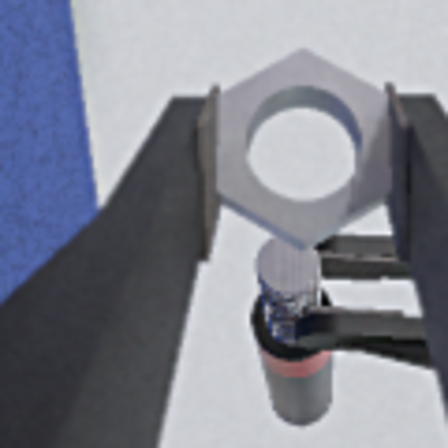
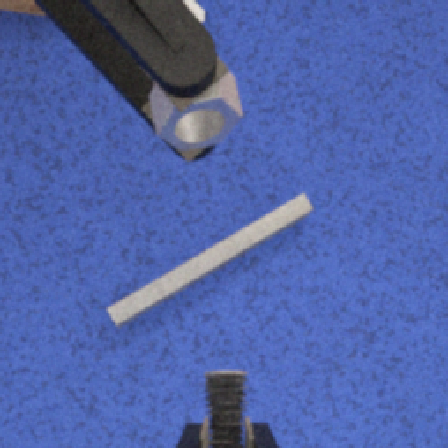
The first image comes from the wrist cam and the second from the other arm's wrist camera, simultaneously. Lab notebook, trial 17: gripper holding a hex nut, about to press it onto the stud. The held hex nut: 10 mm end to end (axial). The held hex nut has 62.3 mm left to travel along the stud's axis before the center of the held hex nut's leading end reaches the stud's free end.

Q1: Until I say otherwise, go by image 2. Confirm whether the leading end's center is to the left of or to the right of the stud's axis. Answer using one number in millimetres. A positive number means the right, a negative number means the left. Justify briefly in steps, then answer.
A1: Leading end at (199, 126), stud at (225, 372)
Gap along the axis ≈ 62.3 mm
Pushed straight on, it lands at (202, 371)
Its miss has a component of 23.2 px to the left
Scale that way ≈ 3.92 px/mm
Offset = 23.2 / 3.92 = 5.9 mm
Final answer: -5.9
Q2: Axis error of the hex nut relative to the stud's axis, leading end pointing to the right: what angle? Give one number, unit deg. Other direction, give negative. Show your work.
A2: Leading end at (199, 126)
10 mm back along its center line: (192, 87)
If it were straight, that would be at (199, 87)
The difference has a component of 7.5 px to the left
At about 3.95 px/mm, that's 7.5 / 3.95 = 1.9 mm
Its rear end leans asin(1.9 / 10) = 11° that way, so its leading end points to the right
Final answer: 11
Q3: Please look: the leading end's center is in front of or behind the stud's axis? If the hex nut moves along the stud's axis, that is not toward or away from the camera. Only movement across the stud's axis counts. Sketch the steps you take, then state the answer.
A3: Image 2: leading end at (199, 126), stud at (225, 372)
Image 1: leading end at (301, 160), stud at (287, 263)
Let g be the gap along the axis, d the offset away from image 2's camera, and s the offset to the right in image 2
s ≈ -5.9 mm
In image 2 it looks 62.3 mm out along the axis: 0.99 g - 0.12 d = 62.3
In image 1 it looks 3.0 mm across the axis (right is positive): -1.0 d + 0.07 s = 3.0
Solving: g = 62.5 mm, d = -3.4 mm
Final answer: in front
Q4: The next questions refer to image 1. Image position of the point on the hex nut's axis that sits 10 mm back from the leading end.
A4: (303, 142)
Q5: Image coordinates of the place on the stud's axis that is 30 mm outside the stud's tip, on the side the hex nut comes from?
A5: (281, 206)
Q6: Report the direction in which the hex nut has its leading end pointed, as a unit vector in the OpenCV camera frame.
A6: [0.02, 0.28, 0.96]
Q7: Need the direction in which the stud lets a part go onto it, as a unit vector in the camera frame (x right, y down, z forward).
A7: [0.05, 0.46, 0.89]
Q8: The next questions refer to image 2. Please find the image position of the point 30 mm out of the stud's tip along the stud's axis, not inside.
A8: (224, 257)
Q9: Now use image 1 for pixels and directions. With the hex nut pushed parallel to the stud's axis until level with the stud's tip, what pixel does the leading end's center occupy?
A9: (307, 295)
